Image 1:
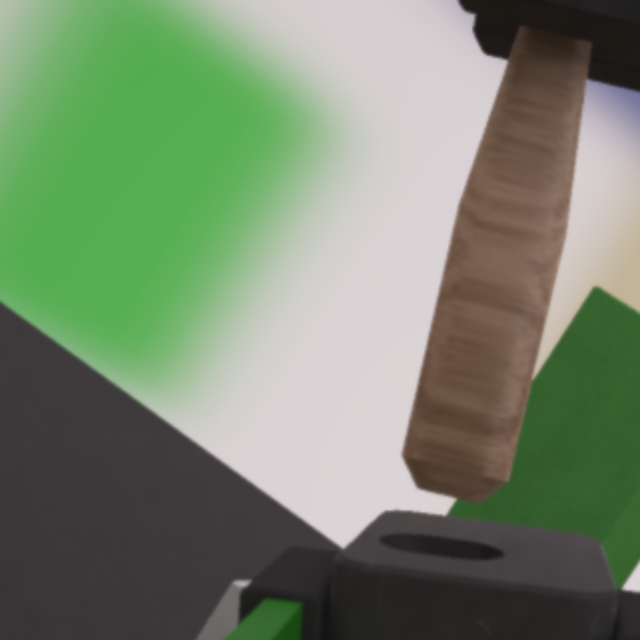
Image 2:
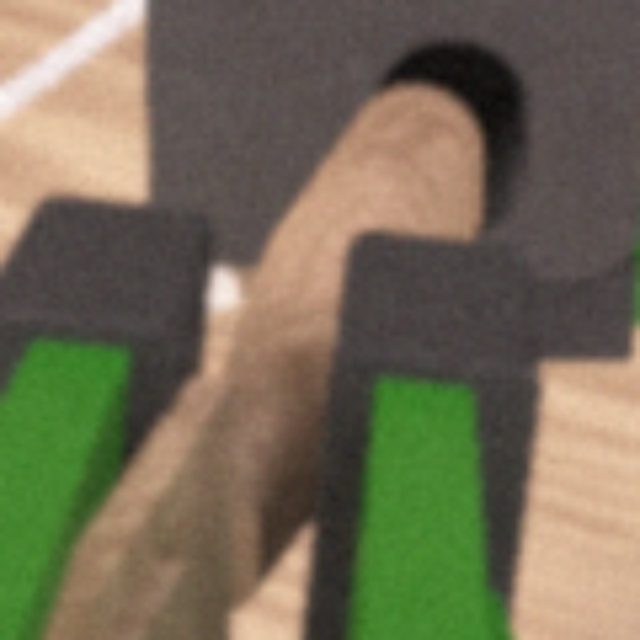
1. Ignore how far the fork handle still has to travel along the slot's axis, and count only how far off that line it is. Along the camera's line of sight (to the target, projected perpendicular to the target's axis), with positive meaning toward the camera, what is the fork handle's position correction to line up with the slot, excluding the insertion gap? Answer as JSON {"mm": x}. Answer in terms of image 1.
{"mm": 2}
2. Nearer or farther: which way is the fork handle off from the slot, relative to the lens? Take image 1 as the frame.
Farther
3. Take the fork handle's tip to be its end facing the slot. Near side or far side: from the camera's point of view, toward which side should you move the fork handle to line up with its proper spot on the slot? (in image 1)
Near side
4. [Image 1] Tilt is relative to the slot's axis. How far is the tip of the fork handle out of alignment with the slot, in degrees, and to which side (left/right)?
6 degrees, left
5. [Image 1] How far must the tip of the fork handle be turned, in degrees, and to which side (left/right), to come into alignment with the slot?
6 degrees, right
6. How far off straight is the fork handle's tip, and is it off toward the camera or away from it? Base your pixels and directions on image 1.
6°, toward the camera
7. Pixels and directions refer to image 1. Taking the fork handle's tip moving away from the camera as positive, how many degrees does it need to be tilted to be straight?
6°
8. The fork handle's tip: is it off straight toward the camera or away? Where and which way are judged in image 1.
Toward, by 6°.
